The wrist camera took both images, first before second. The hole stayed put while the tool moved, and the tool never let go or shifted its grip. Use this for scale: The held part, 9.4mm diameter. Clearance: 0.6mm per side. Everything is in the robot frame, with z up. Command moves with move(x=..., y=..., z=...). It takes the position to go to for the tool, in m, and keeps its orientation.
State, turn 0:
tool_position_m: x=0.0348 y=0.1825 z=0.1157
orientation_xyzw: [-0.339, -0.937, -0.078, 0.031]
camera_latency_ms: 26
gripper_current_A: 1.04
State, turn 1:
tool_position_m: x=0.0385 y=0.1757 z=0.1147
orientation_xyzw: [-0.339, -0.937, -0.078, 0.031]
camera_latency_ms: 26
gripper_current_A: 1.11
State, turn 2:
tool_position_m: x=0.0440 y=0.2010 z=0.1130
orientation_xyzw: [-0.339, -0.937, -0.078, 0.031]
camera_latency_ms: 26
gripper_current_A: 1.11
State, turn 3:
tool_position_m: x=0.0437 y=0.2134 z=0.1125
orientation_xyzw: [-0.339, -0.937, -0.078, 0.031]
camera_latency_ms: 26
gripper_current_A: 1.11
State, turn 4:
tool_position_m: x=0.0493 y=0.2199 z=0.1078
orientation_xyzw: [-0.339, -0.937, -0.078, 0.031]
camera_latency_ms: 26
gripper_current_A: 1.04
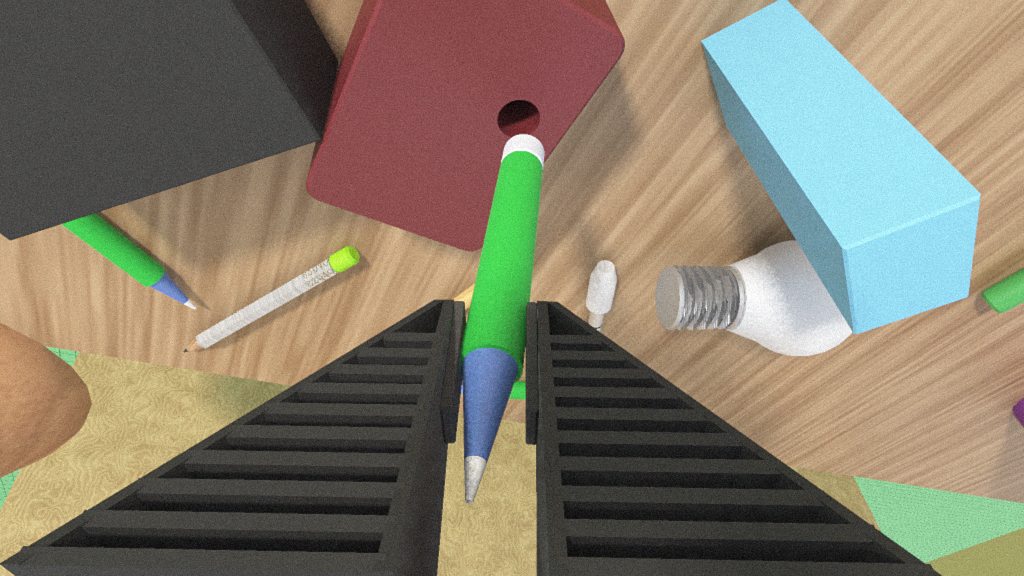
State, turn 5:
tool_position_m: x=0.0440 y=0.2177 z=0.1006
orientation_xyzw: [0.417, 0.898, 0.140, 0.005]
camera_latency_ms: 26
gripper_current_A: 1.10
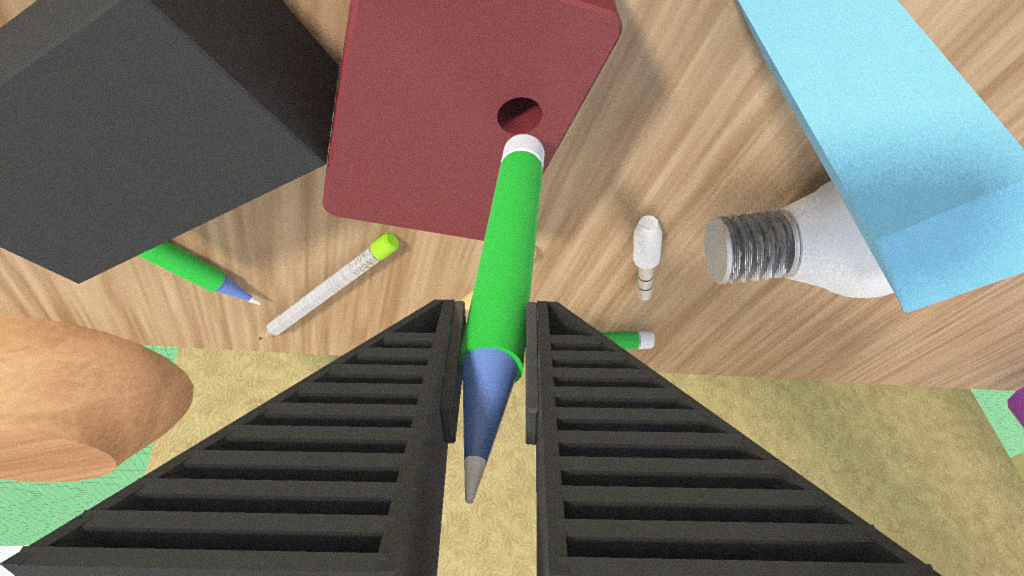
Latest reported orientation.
[0.417, 0.898, 0.140, 0.005]
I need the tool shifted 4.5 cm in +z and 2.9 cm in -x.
move(x=0.0150, y=0.2177, z=0.1456)
